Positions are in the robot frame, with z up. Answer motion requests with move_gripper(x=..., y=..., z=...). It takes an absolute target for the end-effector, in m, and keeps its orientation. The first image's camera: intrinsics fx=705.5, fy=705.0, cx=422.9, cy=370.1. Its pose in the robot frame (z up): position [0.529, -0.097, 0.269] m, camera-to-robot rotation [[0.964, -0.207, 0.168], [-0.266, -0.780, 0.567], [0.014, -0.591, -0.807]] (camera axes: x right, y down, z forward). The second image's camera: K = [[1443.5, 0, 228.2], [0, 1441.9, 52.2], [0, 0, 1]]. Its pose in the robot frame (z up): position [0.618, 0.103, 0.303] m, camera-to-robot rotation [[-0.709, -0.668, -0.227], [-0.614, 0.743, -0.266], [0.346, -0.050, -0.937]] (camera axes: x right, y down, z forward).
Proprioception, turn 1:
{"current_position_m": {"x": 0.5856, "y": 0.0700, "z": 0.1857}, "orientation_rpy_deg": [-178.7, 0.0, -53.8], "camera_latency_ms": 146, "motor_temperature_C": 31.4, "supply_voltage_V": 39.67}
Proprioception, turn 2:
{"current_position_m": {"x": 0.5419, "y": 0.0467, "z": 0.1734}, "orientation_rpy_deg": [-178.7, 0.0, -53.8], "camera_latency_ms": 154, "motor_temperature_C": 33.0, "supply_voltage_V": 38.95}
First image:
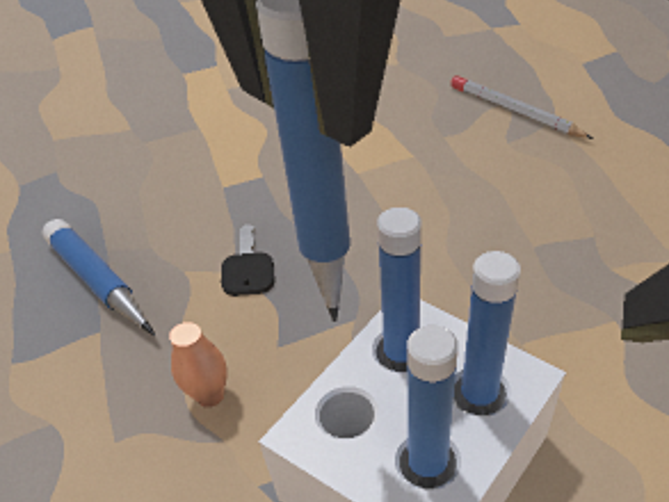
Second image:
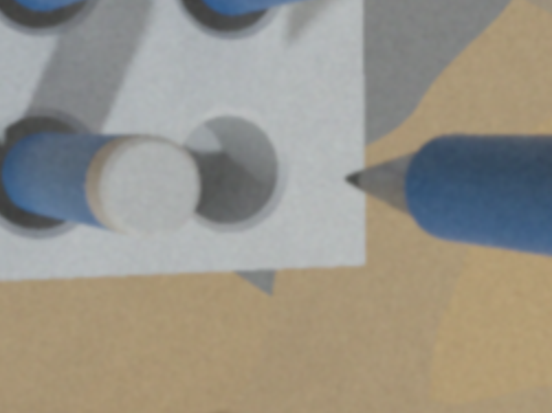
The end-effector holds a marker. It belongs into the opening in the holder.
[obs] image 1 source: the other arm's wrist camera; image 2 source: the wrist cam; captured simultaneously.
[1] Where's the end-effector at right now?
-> {"x": 0.5419, "y": 0.0467, "z": 0.1734}

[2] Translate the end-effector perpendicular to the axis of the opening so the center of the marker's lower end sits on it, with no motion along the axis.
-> move_gripper(x=0.5417, y=0.0465, z=0.1734)

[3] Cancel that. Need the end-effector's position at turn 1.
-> {"x": 0.5856, "y": 0.0700, "z": 0.1857}

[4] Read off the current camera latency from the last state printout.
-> 154 ms

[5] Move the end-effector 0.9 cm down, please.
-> move_gripper(x=0.5419, y=0.0467, z=0.1644)
